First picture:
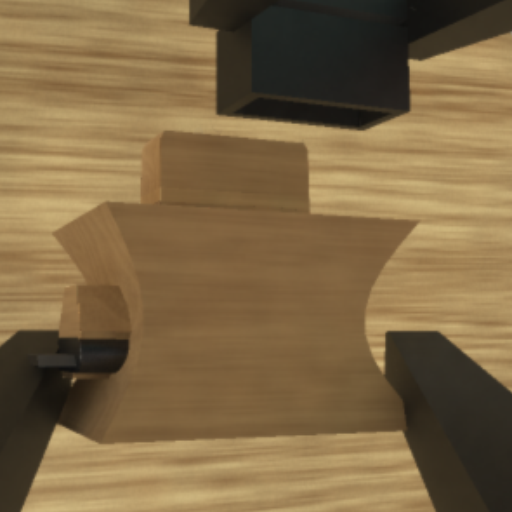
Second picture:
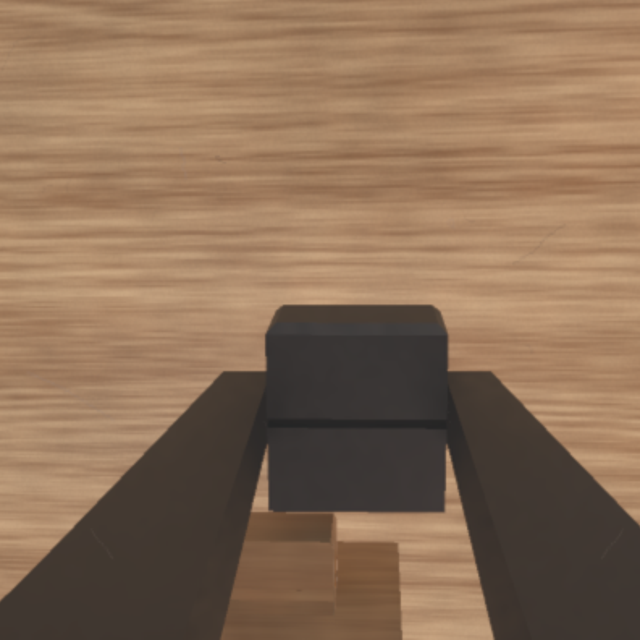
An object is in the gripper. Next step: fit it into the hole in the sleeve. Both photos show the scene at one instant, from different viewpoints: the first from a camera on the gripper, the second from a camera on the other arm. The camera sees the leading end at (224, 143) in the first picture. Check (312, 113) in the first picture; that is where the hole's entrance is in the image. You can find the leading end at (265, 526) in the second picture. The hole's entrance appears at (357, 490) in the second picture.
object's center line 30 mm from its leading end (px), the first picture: (224, 364)
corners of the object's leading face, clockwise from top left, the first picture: (145, 143), (164, 130), (304, 143), (277, 155)
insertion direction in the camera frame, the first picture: [0.00, -0.99, 0.16]
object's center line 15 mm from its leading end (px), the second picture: (267, 615)
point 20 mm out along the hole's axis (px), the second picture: (357, 610)
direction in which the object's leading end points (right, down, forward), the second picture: [0.00, -0.99, -0.16]
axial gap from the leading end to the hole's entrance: 0.58 cm
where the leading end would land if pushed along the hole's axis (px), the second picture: (264, 490)
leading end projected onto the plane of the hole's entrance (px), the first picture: (224, 102)
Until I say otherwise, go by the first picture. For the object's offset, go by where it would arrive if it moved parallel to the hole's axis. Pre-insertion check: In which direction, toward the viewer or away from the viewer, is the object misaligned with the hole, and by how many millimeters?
Toward the viewer, 6.4 mm
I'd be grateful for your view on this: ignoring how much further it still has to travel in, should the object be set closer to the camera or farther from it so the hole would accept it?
farther
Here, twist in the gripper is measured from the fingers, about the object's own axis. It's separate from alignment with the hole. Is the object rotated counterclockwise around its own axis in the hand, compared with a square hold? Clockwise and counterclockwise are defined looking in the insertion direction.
no
